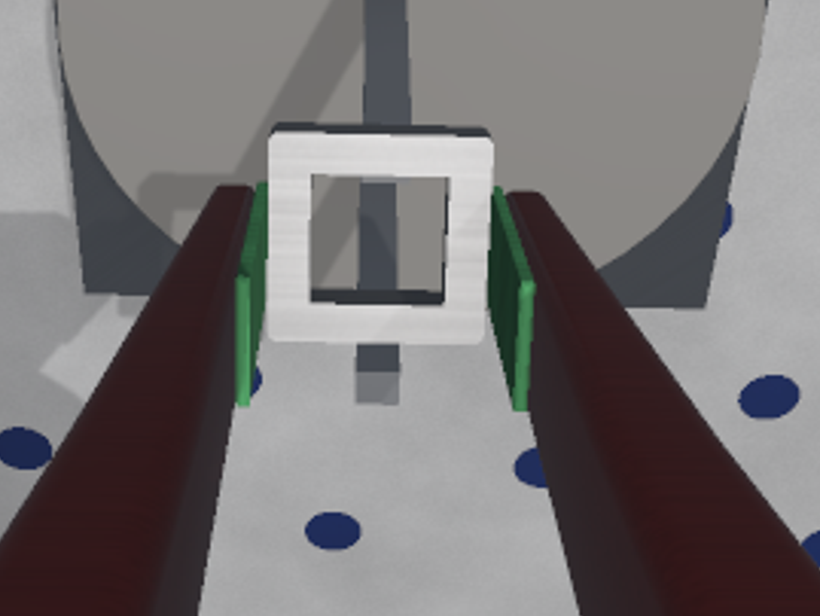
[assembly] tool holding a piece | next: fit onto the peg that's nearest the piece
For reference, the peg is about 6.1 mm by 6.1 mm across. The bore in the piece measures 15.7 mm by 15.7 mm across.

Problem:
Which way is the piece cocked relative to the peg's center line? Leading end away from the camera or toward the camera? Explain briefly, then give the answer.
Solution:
If it were straight, the piece would be seen about 36° from end-on
It's seen about 20° from end-on
Its tail end leans 36 - 20 = 16° toward the camera, so its leading end points away from the camera
So: away
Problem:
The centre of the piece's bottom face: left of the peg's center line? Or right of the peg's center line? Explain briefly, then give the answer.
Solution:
Leading end at [377, 227], peg at [386, 163]
Gap along the axis ≈ 11.7 mm
Pushed straight on, it lands at [377, 171]
Its miss has a component of 9.3 px left
Scale that way ≈ 8.0 px/mm
Offset = 9.3 / 8.0 = 1.2 mm
So: left
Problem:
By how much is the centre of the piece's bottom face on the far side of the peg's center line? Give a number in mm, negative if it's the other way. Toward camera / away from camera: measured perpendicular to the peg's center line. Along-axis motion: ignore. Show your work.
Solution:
Leading end at [377, 227], peg at [386, 163]
Gap along the axis ≈ 11.7 mm
Pushed straight on, it lands at [377, 171]
Its miss has a component of 8.7 px away from the camera
Scale that way ≈ 6.65 px/mm
Offset = 8.7 / 6.65 = 1.3 mm
So: +1.3
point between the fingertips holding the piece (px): [378, 238]
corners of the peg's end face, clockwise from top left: [363, 141], [412, 143], [410, 184], [361, 182]
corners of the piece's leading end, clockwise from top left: [270, 120], [490, 126], [479, 328], [269, 324]
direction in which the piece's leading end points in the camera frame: [-0.02, -0.27, 0.96]
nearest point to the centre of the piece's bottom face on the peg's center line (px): [387, 218]
